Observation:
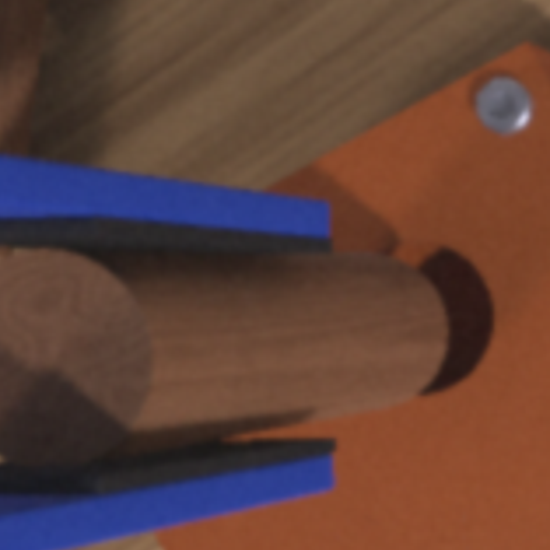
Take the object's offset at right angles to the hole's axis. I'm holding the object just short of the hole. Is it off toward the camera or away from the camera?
It's off away from the camera.
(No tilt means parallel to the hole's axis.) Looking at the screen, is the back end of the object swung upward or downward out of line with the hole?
downward
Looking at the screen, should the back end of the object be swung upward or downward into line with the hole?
upward
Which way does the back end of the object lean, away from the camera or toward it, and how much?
Away from the camera, 2 degrees.
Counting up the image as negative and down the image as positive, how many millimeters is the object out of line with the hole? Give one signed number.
+1.4 mm
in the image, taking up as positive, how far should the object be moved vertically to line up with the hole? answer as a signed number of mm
+1.4 mm
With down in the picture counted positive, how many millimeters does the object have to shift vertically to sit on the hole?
-1.4 mm
